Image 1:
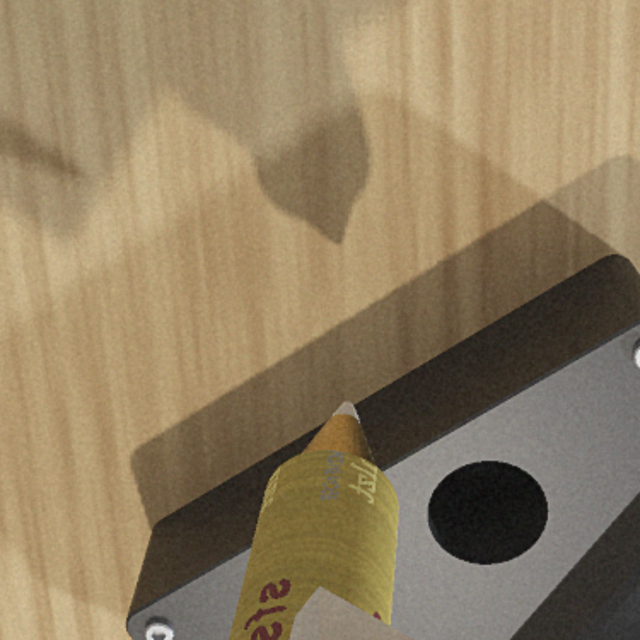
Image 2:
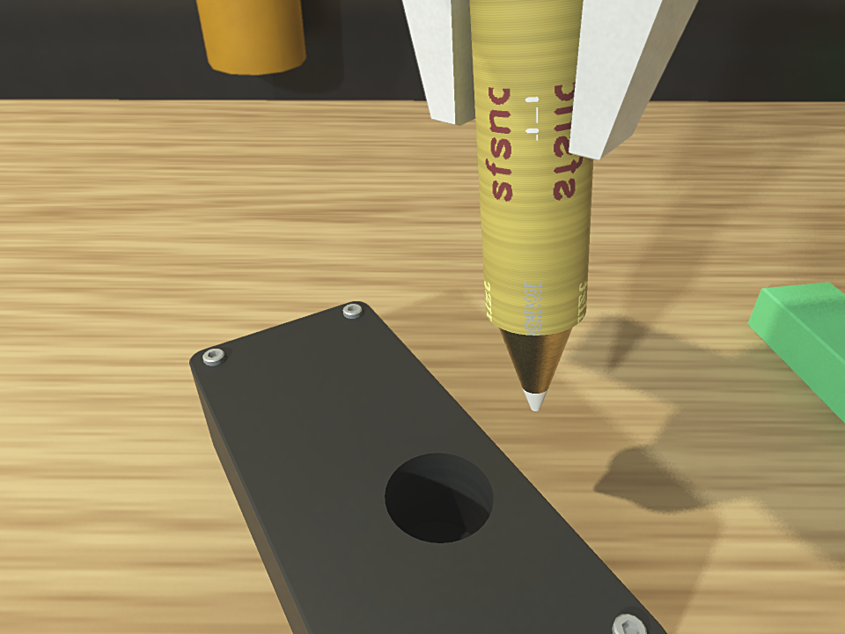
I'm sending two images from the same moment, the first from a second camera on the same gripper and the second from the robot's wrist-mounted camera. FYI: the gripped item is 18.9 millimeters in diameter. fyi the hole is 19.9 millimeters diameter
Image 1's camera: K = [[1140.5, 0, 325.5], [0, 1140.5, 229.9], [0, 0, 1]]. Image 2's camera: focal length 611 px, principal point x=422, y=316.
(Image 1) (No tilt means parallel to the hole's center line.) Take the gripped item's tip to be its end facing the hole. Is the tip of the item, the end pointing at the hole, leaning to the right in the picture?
Yes
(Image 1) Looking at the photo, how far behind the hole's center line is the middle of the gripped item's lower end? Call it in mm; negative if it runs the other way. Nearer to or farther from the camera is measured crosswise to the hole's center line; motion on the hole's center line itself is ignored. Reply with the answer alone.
-22.2
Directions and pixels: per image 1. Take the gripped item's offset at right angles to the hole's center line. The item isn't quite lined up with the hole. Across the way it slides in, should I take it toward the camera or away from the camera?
away
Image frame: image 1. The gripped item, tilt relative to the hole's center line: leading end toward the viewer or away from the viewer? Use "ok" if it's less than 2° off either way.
Toward
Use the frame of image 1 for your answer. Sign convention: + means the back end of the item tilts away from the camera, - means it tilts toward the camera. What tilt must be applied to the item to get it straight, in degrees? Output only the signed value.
-5
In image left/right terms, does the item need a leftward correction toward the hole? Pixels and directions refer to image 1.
No
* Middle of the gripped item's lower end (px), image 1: x=347, y=406
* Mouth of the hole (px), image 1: x=487, y=513
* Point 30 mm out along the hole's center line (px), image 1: x=511, y=634
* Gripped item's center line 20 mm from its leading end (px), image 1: x=334, y=484
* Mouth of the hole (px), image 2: x=439, y=494
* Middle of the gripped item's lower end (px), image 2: x=535, y=408
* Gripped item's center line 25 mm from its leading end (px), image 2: x=535, y=306
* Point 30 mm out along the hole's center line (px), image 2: x=442, y=371
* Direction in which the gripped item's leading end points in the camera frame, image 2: [0.10, 0.85, 0.51]
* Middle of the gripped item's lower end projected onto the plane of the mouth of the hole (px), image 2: x=535, y=409
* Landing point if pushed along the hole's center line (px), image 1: x=347, y=405
